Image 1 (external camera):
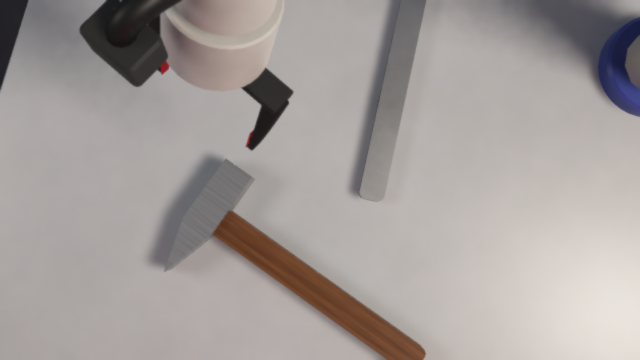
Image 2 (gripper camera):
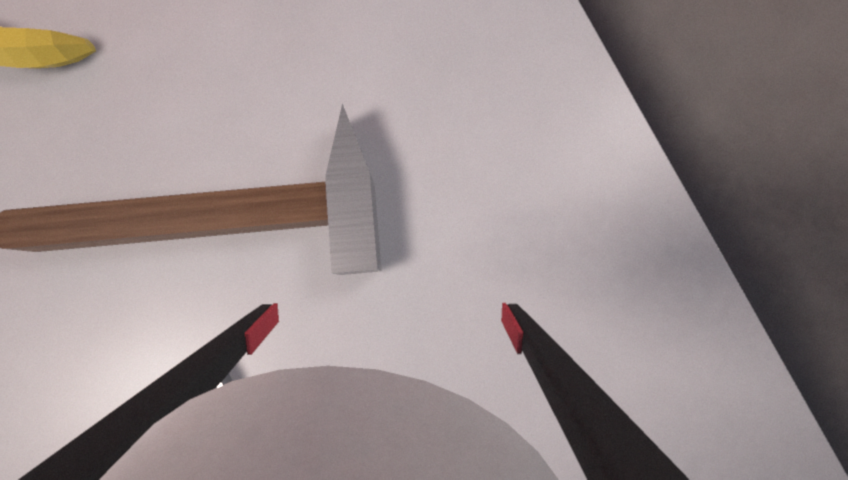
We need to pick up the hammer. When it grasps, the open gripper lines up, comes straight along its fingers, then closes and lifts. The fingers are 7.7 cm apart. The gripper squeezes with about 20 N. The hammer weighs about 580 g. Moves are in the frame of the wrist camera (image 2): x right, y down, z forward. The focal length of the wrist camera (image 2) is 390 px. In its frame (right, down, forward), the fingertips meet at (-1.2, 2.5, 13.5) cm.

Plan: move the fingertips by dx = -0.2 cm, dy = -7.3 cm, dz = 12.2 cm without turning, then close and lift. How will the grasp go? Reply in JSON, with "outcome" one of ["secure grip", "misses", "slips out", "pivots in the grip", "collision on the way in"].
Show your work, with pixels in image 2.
Open fingertips: (344, 166) and (461, 166)
Their height above the table: 1.7 cm
Way in: a finger hits the hammer at (339, 172).
Answer: {"outcome": "collision on the way in"}

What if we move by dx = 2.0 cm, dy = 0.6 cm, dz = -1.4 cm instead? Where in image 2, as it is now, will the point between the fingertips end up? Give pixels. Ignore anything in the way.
(451, 341)

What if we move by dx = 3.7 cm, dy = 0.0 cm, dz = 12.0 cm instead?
(463, 278)
